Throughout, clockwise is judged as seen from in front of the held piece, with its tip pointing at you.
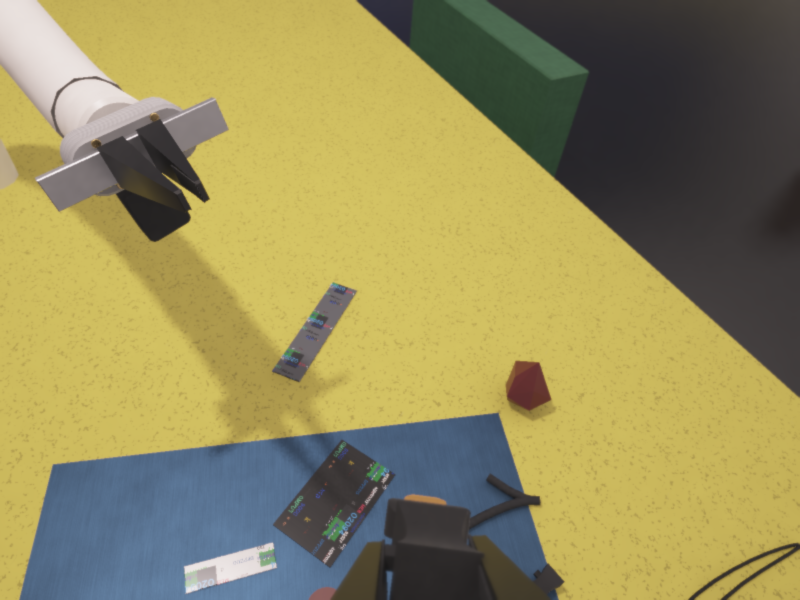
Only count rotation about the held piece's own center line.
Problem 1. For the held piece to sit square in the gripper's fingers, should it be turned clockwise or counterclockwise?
clockwise
